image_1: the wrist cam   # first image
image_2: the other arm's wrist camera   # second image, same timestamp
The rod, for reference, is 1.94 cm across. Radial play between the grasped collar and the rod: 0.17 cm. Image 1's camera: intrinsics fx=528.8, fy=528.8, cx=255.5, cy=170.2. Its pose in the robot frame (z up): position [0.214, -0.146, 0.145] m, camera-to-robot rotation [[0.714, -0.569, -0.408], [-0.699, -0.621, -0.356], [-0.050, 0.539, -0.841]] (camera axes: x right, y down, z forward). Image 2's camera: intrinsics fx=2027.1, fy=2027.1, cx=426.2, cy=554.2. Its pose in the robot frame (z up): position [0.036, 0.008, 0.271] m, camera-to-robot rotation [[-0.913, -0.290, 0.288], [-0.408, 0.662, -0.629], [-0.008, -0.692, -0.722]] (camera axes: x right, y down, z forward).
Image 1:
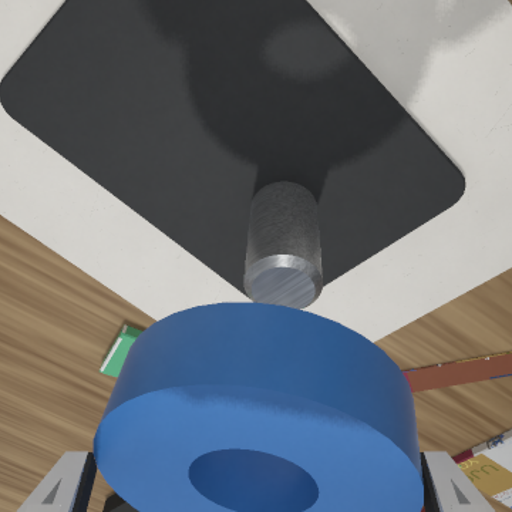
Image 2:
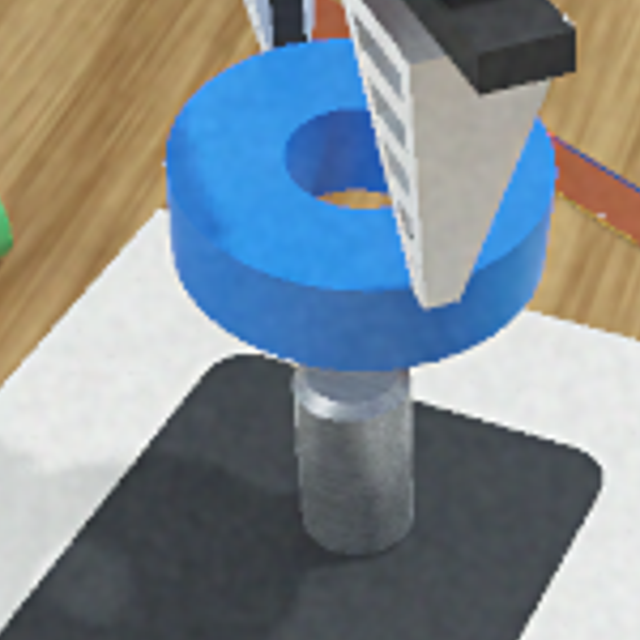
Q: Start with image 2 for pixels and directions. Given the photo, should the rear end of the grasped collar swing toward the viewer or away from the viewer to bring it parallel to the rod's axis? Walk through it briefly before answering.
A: Leading end at (358, 239)
10 mm back along its center line: (360, 188)
If it were straight, that would be at (356, 185)
The difference has a component of 3.0 px toward the viewer
At about 4.04 px/mm, that's 3.0 / 4.04 = 0.7 mm
Its rear end leans asin(0.7 / 10) = 4° that way, so its leading end points away from the viewer
So: away
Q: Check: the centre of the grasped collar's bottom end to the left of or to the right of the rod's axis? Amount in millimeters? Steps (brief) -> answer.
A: Leading end at (358, 239), rod at (351, 371)
Gap along the axis ≈ 28.9 mm
Pushed straight on, it lands at (364, 383)
Its miss has a component of 12.8 px to the right
Scale that way ≈ 6.17 px/mm
Offset = 12.8 / 6.17 = 2.1 mm
So: 2.1 mm right
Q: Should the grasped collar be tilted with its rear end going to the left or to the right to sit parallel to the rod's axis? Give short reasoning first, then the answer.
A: Leading end at (358, 239)
10 mm back along its center line: (360, 188)
If it were straight, that would be at (356, 185)
The difference has a component of 3.8 px to the right
At about 6.78 px/mm, that's 3.8 / 6.78 = 0.6 mm
Its rear end leans asin(0.6 / 10) = 3° that way, so its leading end points to the left
So: left
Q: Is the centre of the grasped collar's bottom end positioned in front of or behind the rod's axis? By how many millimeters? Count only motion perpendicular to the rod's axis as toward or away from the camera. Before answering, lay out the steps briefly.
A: Image 2: leading end at (358, 239), rod at (351, 371)
Image 1: leading end at (264, 400), rod at (283, 290)
Let g be the gap along the axis, d the offset away from image 2's camera, and s the offset to the right in image 2
s ≈ 2.1 mm
In image 2 it looks 19.8 mm out along the axis: 0.75 g + 0.66 d = 19.8
In image 1 it looks -3.5 mm across the axis (right is positive): 0.94 d - 0.34 s = -3.5
Solving: g = 29.0 mm, d = -3.0 mm
So: 3.0 mm in front
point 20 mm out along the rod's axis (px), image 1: (282, 360)
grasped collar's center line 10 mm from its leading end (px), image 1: (257, 451)
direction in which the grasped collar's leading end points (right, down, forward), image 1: [0.14, -0.56, 0.82]
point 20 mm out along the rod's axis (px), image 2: (346, 274)
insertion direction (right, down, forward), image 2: [0.01, 0.69, 0.72]
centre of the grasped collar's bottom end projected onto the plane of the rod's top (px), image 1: (268, 293)
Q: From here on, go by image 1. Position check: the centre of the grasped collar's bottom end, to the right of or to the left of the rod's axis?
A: left
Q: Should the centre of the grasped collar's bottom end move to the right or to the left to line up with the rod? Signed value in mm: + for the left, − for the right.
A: -3.5
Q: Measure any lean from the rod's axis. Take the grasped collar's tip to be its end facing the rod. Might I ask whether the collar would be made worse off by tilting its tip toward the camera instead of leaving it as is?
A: Yes
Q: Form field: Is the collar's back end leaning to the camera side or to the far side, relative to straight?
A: The back end leans 2° to the far side.
